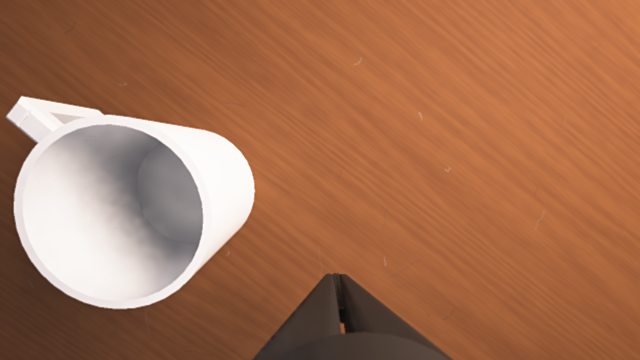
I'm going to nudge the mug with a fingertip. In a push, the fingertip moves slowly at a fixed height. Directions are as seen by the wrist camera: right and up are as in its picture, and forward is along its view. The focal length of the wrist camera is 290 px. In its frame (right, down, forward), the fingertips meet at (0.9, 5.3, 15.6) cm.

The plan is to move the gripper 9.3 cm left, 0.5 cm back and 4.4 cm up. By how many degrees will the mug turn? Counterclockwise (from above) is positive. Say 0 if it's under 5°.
0

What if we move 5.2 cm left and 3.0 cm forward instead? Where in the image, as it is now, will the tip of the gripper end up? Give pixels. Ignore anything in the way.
(251, 263)

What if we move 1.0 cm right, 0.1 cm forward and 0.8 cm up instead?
(353, 263)

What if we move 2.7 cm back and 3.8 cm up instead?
(339, 215)

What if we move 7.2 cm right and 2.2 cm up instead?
(470, 237)

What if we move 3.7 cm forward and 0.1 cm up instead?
(332, 259)

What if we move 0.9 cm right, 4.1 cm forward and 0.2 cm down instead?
(346, 260)

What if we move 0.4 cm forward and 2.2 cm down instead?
(335, 316)
